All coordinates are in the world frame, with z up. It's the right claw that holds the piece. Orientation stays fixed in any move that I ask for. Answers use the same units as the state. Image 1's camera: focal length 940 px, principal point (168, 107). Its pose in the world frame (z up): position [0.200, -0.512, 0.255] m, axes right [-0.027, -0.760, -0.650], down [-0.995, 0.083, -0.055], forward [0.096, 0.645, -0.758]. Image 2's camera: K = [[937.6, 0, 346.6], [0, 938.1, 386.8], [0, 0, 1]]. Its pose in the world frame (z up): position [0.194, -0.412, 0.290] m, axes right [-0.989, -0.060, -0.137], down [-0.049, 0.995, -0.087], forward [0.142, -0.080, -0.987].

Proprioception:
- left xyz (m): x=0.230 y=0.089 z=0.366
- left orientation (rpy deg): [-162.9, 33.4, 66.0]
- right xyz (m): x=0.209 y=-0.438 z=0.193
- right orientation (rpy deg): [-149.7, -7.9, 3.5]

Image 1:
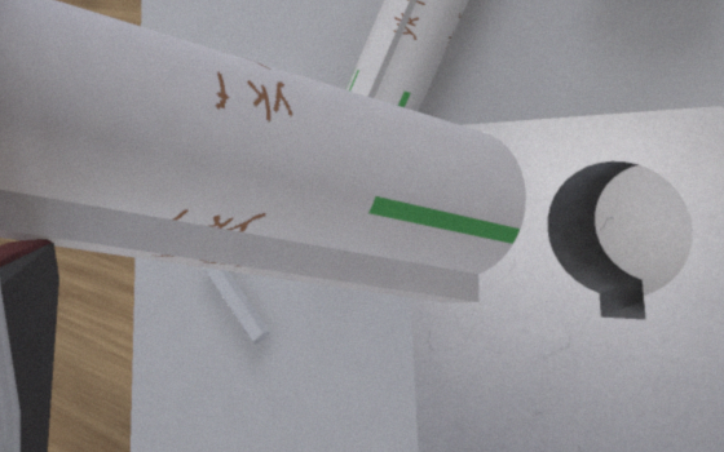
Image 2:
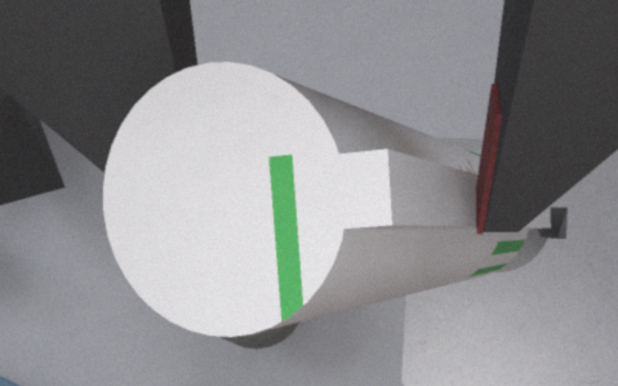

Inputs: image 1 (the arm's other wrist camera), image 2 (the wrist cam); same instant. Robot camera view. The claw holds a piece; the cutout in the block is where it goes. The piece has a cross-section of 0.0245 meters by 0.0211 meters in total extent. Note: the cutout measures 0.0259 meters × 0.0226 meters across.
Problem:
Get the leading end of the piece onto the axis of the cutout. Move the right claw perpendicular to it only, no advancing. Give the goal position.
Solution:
x=0.204 y=-0.448 z=0.193
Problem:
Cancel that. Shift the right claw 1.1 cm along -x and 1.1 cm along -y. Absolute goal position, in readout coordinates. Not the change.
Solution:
x=0.198 y=-0.449 z=0.193
